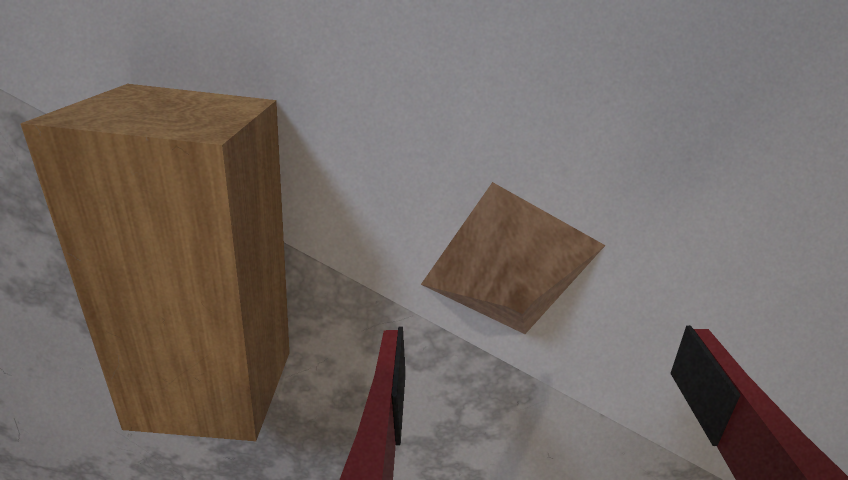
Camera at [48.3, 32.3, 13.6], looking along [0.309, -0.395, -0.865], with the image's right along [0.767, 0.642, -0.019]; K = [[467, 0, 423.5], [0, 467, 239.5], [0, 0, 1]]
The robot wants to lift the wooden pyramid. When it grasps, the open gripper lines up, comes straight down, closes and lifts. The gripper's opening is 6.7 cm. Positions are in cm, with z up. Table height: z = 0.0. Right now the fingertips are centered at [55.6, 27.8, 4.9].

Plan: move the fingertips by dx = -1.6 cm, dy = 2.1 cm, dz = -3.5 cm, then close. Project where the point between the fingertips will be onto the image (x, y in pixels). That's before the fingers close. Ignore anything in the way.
[530, 192]

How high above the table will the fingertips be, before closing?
1.4 cm

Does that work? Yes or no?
No

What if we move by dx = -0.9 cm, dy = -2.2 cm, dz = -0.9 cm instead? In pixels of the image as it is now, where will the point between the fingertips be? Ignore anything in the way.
[450, 356]

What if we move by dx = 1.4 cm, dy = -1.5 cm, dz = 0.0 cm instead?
[533, 407]
